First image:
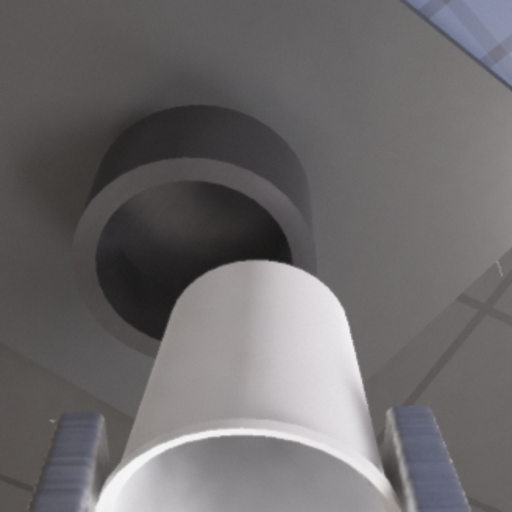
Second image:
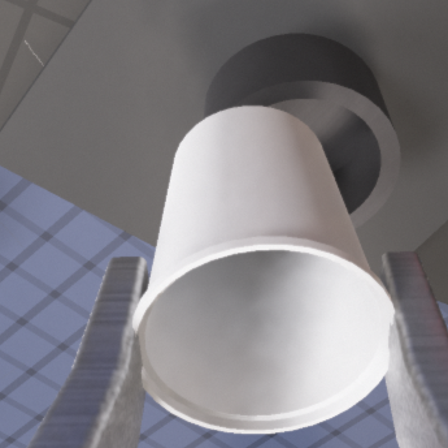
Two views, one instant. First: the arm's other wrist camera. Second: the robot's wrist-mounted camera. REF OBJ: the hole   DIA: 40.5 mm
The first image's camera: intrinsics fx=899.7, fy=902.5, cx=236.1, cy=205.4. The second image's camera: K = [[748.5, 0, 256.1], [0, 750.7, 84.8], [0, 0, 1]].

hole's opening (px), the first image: (194, 268)
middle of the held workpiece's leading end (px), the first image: (258, 336)
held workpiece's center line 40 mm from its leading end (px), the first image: (251, 490)
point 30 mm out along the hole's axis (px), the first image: (181, 362)
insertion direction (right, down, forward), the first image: [0.03, -0.49, 0.87]
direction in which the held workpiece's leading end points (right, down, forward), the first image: [0.05, -0.48, 0.88]
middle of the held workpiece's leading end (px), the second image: (249, 171)
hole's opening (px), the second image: (301, 168)
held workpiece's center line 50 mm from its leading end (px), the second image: (264, 341)
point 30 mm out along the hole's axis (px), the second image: (314, 249)
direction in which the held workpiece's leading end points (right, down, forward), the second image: [-0.06, -0.50, 0.87]
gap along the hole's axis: 0.012 m
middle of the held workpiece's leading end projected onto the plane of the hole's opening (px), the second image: (248, 142)
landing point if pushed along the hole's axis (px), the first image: (258, 301)

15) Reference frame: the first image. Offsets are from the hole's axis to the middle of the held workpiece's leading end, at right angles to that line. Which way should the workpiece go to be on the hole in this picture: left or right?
left

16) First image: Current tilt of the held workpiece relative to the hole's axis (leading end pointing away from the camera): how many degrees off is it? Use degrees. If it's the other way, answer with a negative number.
0

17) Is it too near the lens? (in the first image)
No
